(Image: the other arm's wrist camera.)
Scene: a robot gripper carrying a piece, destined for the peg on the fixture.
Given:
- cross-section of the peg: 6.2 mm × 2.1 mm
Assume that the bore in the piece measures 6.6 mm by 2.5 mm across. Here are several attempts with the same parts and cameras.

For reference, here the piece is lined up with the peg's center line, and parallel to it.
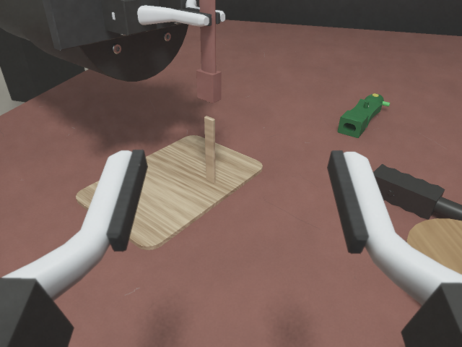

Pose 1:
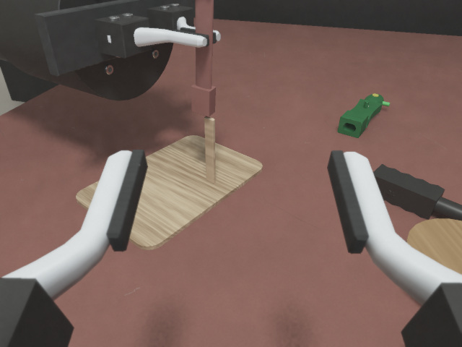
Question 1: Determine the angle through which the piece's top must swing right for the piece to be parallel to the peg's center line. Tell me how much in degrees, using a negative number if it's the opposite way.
-2
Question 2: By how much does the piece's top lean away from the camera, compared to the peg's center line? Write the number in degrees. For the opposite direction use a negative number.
-4
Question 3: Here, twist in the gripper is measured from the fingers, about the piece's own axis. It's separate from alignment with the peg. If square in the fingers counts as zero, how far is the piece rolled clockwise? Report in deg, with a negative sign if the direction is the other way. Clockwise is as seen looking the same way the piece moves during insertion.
-4
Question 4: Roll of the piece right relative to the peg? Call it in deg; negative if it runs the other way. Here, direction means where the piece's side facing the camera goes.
12
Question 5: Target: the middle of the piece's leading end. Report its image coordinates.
x=203, y=111
